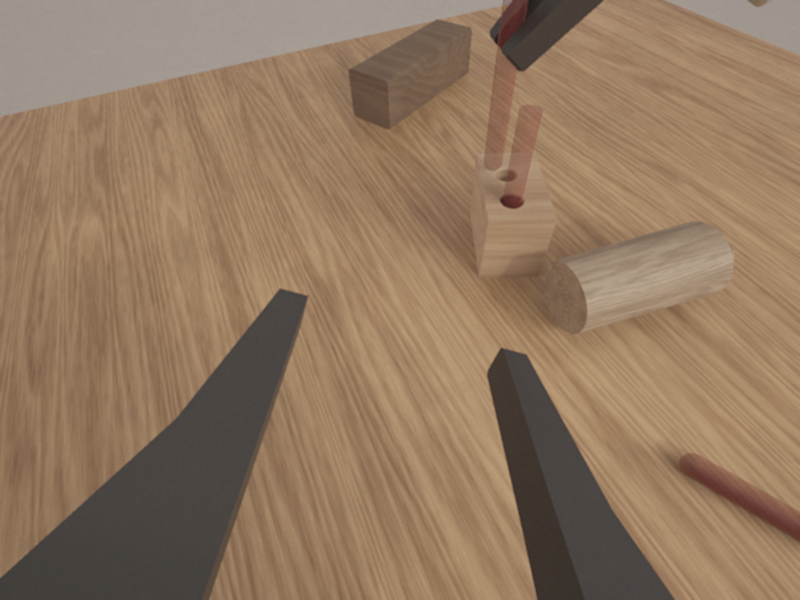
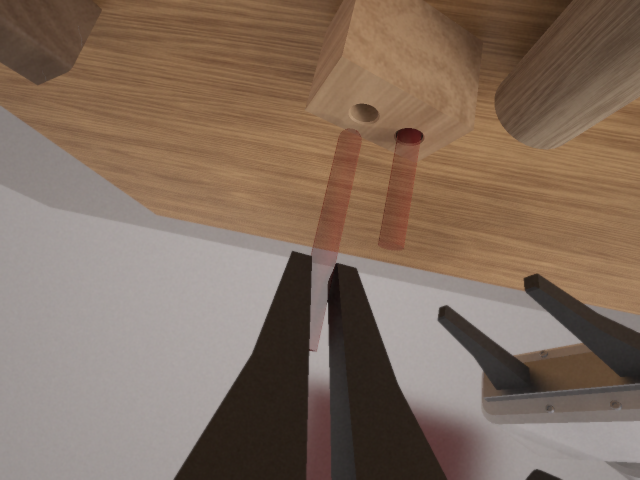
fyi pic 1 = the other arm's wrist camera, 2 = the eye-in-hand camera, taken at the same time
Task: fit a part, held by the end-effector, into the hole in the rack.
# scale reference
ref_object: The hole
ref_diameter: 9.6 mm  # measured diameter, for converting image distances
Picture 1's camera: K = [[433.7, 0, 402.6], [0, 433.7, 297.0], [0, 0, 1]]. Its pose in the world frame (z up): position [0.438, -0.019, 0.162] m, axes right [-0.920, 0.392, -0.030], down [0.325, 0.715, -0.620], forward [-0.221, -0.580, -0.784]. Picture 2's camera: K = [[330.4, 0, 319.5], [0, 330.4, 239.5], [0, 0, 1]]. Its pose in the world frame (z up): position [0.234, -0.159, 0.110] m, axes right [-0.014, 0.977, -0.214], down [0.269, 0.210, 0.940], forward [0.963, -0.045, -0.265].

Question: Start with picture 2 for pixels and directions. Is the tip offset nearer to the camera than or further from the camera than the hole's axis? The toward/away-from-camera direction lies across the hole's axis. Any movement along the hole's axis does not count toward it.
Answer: further

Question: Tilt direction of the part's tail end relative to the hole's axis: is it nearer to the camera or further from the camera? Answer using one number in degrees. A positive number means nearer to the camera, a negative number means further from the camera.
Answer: -1
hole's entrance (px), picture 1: (505, 174)
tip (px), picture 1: (492, 169)
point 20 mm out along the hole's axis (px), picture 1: (512, 135)
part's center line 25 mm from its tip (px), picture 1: (499, 118)
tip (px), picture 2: (352, 130)
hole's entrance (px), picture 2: (363, 114)
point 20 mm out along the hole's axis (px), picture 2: (352, 166)
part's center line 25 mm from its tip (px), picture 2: (337, 194)
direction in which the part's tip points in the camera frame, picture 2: [0.22, -0.94, 0.25]
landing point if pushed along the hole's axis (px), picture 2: (353, 123)
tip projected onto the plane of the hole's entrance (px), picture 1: (491, 174)
